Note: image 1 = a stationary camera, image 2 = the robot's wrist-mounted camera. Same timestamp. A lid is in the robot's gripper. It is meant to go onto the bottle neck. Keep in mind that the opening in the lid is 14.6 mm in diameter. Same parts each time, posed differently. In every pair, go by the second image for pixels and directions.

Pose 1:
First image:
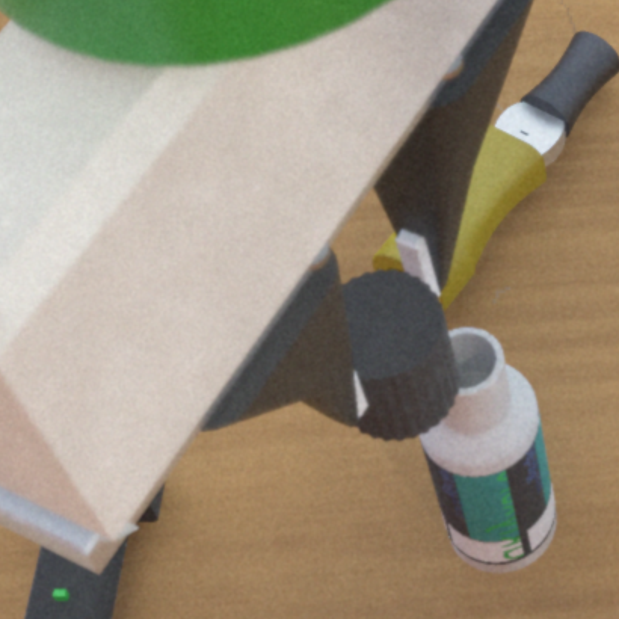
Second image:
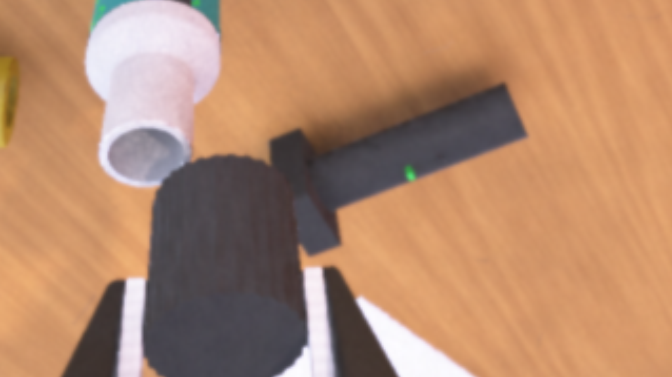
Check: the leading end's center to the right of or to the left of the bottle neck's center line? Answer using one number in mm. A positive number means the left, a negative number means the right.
-11

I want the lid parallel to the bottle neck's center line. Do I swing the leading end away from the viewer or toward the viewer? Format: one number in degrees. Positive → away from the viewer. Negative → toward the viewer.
0
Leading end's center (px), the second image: [223, 203]
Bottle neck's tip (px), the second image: [146, 155]

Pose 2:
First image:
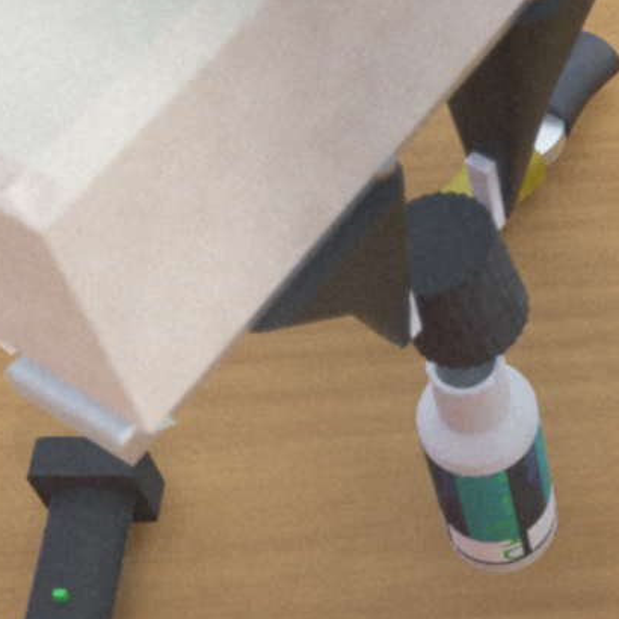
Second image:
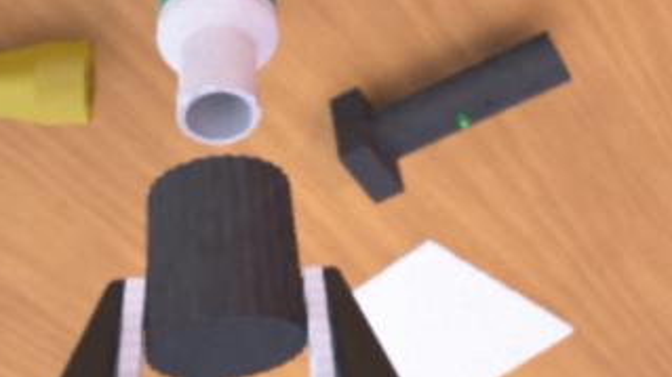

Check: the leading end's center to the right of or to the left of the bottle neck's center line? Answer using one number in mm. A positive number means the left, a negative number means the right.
0

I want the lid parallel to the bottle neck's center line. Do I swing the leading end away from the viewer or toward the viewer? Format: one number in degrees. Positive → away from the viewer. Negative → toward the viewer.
11
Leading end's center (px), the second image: [219, 192]
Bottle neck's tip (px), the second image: [219, 116]

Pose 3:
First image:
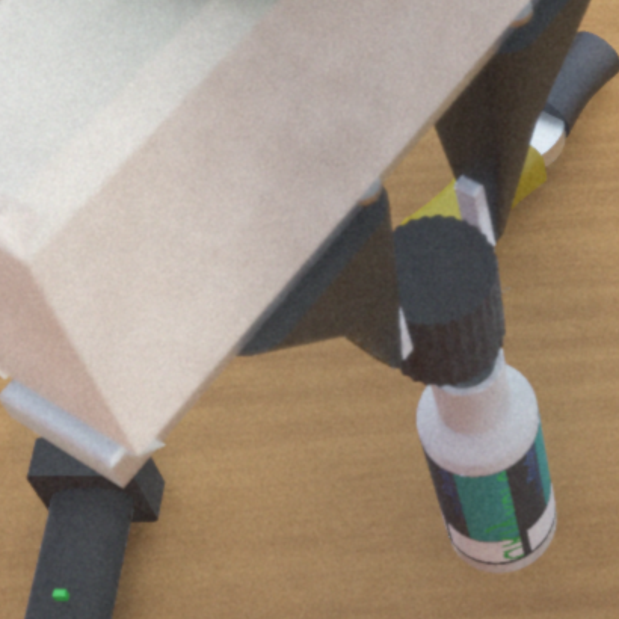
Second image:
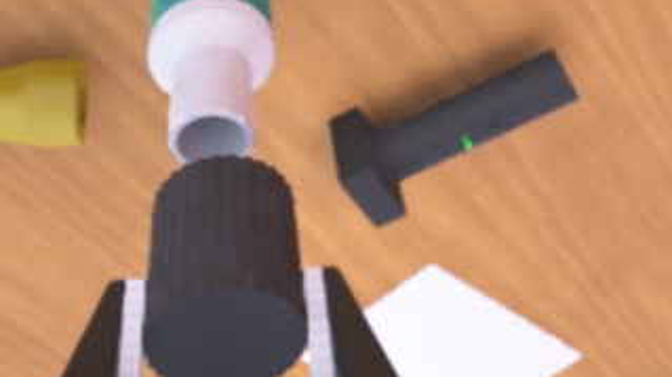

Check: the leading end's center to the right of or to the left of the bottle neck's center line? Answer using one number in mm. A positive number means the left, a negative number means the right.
-2

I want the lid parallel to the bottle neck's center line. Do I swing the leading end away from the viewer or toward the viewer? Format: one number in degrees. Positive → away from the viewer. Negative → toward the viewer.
-3
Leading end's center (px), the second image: [224, 206]
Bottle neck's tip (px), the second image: [211, 141]
